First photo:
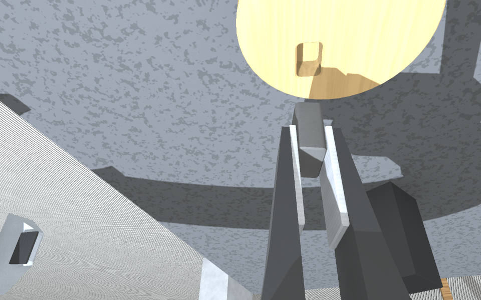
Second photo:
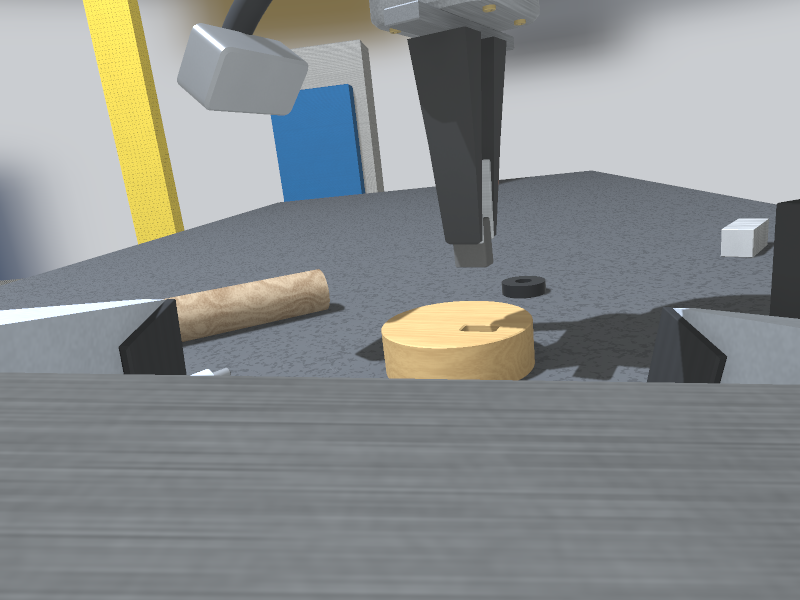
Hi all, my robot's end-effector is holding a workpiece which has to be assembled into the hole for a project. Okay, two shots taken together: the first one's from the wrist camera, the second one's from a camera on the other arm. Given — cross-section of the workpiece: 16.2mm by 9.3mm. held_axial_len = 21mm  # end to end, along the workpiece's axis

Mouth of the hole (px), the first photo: [309, 61]
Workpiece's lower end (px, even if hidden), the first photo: [305, 117]
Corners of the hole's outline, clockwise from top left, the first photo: [296, 44], [323, 42], [320, 76], [296, 78]
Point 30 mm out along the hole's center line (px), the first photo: [315, 112]
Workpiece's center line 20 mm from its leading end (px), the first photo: [308, 160]
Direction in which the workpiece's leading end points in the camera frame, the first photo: [0.07, -0.77, 0.64]
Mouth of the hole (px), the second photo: [479, 327]
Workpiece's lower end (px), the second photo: [474, 265]
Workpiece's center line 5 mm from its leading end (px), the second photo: [473, 254]
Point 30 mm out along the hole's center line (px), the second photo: [475, 267]
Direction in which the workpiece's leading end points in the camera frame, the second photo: [0.13, 0.95, 0.27]
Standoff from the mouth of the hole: 31.7 mm
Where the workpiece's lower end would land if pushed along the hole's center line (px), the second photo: [479, 330]
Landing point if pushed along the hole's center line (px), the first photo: [299, 63]

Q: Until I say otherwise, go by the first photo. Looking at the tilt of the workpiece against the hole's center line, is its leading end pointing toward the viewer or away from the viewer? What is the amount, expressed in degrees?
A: Away, 1 degree

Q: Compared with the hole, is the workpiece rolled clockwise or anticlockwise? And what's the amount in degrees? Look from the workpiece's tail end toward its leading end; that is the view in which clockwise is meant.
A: Clockwise, 7 degrees

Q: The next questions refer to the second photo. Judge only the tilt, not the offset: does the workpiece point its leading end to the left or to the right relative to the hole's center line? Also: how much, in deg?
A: Right, 1 degree
